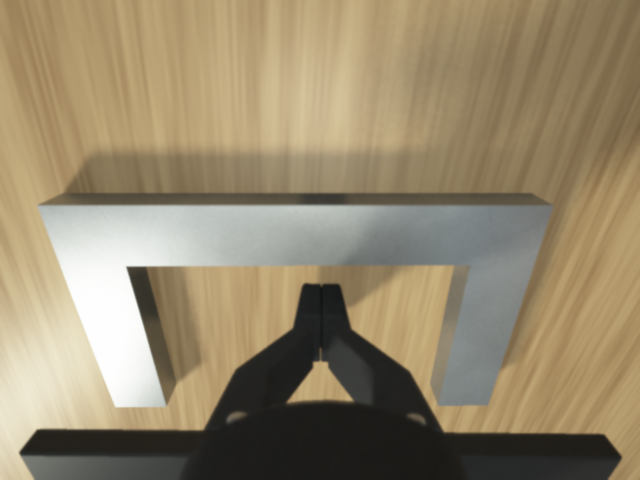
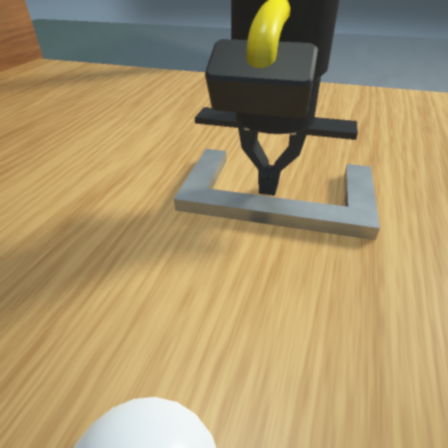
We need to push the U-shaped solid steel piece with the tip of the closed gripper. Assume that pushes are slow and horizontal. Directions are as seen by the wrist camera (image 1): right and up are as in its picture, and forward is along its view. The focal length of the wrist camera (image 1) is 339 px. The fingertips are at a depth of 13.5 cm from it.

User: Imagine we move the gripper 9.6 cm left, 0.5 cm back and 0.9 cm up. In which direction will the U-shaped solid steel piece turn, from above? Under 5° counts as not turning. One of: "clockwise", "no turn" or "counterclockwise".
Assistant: no turn

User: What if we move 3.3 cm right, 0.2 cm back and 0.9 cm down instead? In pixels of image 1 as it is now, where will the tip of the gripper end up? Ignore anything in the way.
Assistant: (404, 330)
